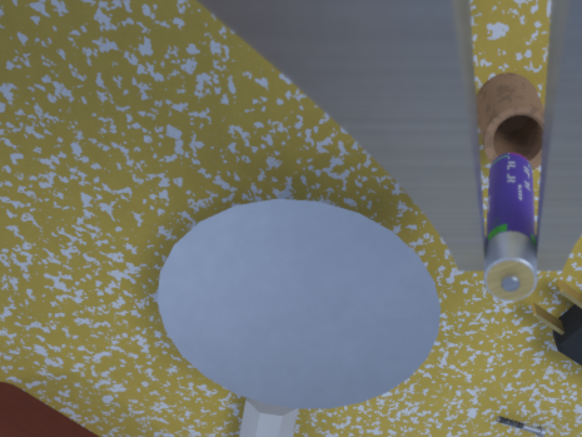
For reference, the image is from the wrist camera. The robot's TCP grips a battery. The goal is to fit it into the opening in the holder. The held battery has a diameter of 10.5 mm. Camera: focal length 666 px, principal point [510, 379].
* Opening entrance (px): [519, 142]
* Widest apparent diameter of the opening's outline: 52 px
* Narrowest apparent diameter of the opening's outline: 48 px
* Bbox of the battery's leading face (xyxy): [490, 152, 531, 191]
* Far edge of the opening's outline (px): [525, 164]
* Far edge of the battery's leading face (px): [516, 190]
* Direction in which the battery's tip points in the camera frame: [0.00, -0.70, 0.71]
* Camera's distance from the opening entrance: 18.4 cm
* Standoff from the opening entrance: 16.2 mm
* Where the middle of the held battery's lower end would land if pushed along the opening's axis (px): [501, 141]

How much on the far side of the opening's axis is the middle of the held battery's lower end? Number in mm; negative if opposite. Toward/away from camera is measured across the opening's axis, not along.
-1.7

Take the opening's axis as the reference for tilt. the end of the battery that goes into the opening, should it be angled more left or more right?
left

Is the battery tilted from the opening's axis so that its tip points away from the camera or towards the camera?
Away

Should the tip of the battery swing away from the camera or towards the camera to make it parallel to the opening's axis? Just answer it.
Towards
